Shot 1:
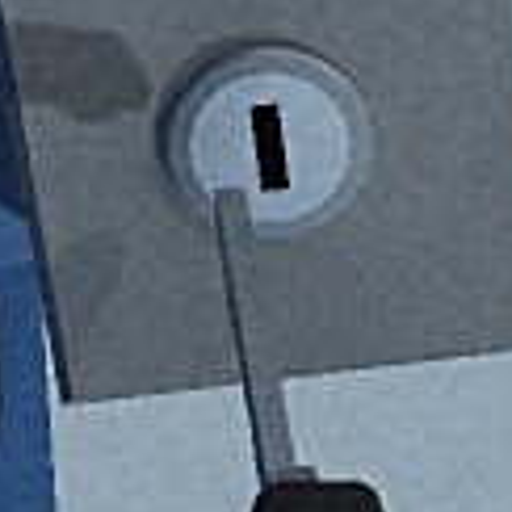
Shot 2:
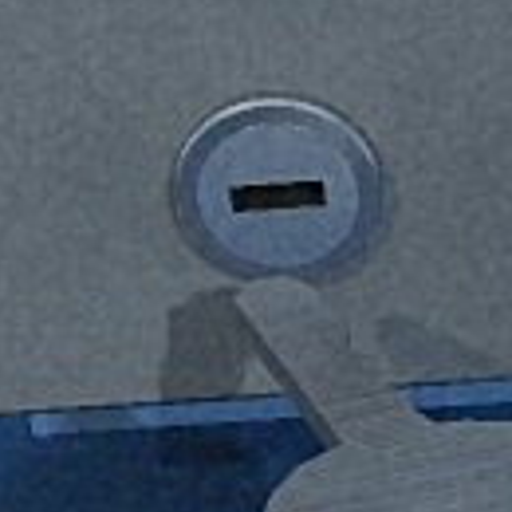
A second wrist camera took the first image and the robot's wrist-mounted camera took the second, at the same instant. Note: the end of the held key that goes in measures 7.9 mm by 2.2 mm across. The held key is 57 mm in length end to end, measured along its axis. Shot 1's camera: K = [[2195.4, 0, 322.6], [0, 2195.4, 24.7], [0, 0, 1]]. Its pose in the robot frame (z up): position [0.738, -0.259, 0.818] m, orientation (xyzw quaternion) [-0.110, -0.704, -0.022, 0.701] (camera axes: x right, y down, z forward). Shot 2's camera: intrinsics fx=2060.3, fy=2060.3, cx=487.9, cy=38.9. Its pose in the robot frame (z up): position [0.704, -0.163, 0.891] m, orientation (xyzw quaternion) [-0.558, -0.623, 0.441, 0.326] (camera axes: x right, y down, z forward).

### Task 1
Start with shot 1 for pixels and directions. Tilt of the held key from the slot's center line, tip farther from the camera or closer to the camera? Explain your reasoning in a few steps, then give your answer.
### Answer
Tip at [227, 197]
20 mm back along its center line: [261, 389]
If it were straight, that would be at [223, 309]
The difference has a component of 90.9 px farther from the camera
At about 11.85 px/mm, that's 90.9 / 11.85 = 7.7 mm
Its tail end leans asin(7.7 / 20) = 23° that way, so its tip points closer to the camera
So: closer

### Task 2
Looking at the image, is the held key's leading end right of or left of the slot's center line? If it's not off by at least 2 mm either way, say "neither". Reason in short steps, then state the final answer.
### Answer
Tip at [227, 197], slot at [269, 147]
Gap along the axis ≈ 9.6 mm
Pushed straight in, it lands at [228, 151]
Its miss has a component of 41.3 px left
Scale that way ≈ 11.53 px/mm
Offset = 41.3 / 11.53 = 3.6 mm
So: left

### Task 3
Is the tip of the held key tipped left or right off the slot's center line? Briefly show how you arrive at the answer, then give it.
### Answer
Tip at [227, 197]
20 mm back along its center line: [261, 389]
If it were straight, that would be at [223, 309]
The difference has a component of 38.0 px right
At about 13.33 px/mm, that's 38.0 / 13.33 = 2.9 mm
Its tail end leans asin(2.9 / 20) = 8° that way, so its tip points left
So: left
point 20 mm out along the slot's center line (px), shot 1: [271, 248]
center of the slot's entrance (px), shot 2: [277, 196]
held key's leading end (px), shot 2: [269, 289]
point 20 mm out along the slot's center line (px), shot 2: [252, 317]
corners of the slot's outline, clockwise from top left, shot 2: [228, 186], [323, 179], [326, 205], [232, 212]
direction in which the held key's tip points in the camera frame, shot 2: [-0.39, -0.25, 0.89]
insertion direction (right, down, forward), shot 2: [0.00, -0.40, 0.92]
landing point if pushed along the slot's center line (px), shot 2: [280, 232]
